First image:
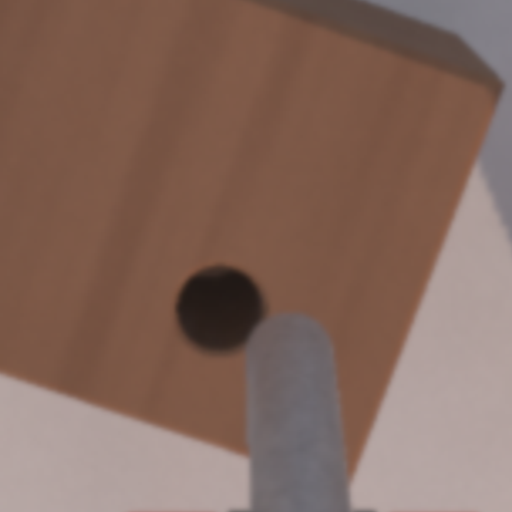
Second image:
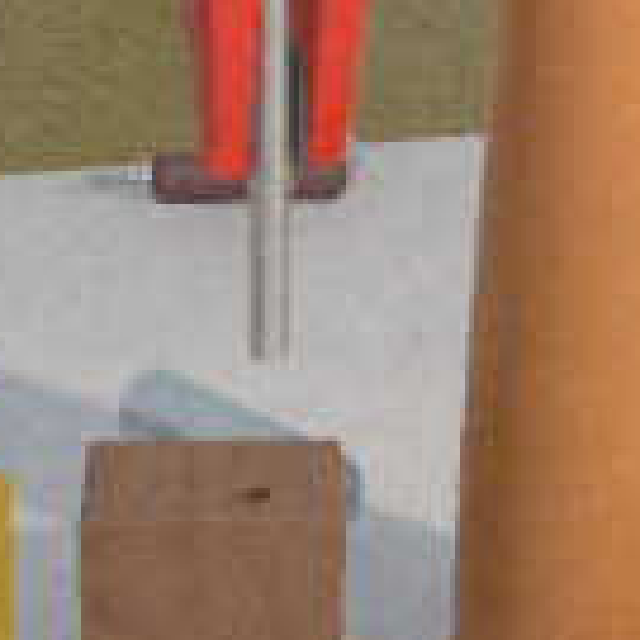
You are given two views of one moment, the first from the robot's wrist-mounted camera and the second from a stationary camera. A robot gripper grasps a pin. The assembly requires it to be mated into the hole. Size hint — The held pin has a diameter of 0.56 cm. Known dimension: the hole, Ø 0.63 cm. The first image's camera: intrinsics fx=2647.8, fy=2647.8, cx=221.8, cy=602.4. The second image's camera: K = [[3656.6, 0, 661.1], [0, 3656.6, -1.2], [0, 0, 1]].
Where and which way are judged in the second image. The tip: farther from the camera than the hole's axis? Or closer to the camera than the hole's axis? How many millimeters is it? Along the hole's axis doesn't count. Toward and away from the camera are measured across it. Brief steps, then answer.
The second image: tip at (269, 353), hole at (247, 492)
The first image: tip at (289, 354), hole at (219, 309)
Let g be the gap along the axis, d the offset away from the second image's camera, and s the offset to the right in the second image
s ≈ 3.2 mm
In the second image it looks 19.4 mm out along the axis: 0.93 g + 0.37 d = 19.4
In the first image it looks 3.5 mm out along the axis: 0.22 g - 0.86 d + 0.46 s = 3.5
Solving: g = 19.8 mm, d = 2.7 mm
=> farther, 2.7 mm
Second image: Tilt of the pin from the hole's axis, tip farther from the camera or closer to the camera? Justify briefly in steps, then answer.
If it were straight, the pin would be seen about 70° from end-on
It's seen about 65° from end-on
Its rear end leans 70 - 65 = 5° closer to the camera, so its tip points farther from the camera
=> farther
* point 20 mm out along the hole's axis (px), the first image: (230, 376)
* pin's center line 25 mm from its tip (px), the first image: (299, 497)
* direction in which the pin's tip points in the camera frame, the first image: [0.00, -0.41, 0.91]
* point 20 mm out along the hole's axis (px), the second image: (247, 358)
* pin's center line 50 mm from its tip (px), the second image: (270, 19)
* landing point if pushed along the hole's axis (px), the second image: (269, 485)
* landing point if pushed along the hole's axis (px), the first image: (273, 289)
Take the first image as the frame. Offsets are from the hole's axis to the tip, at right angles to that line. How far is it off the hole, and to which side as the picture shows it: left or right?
3.9 mm to the right
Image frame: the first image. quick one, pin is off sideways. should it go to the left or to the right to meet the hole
to the left
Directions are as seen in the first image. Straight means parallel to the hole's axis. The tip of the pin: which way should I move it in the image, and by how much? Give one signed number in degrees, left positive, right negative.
2°
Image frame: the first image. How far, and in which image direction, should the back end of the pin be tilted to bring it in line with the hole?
2° to the right
